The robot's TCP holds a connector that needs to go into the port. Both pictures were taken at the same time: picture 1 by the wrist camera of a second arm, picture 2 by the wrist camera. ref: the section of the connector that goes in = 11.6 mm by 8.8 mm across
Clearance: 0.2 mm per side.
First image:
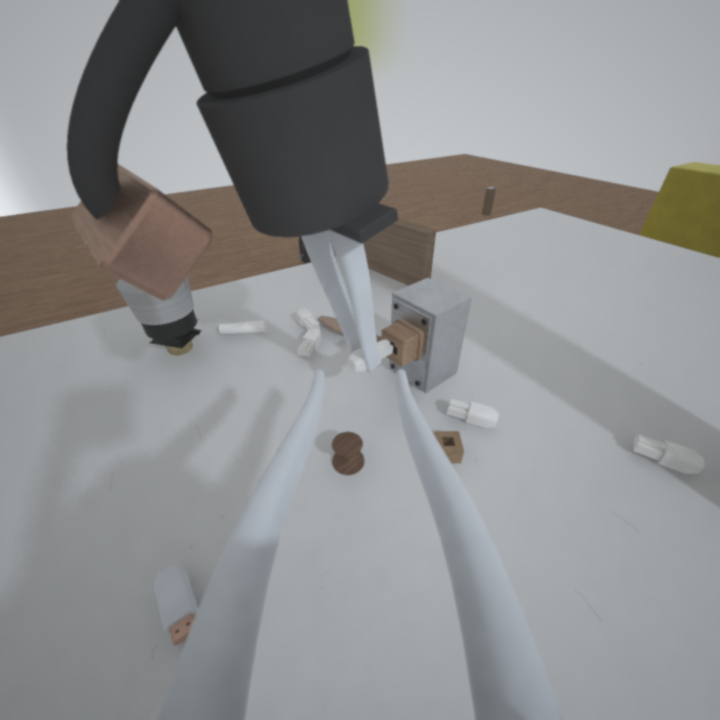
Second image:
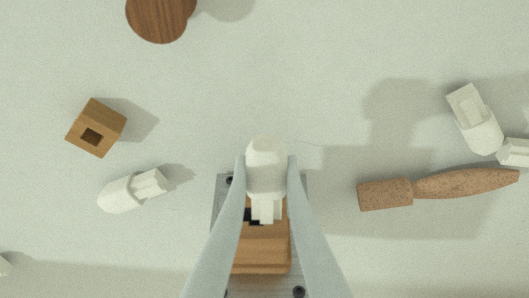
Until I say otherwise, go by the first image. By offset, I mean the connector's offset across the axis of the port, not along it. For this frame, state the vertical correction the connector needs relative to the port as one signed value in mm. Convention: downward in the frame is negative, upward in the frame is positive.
-2.8 mm

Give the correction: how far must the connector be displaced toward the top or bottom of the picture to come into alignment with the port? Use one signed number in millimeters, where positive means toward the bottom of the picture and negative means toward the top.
+2.8 mm

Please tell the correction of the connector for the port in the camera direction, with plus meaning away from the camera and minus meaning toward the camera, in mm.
-3.1 mm

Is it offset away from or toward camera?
Away

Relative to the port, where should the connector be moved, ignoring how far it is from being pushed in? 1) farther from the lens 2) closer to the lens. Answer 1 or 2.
2
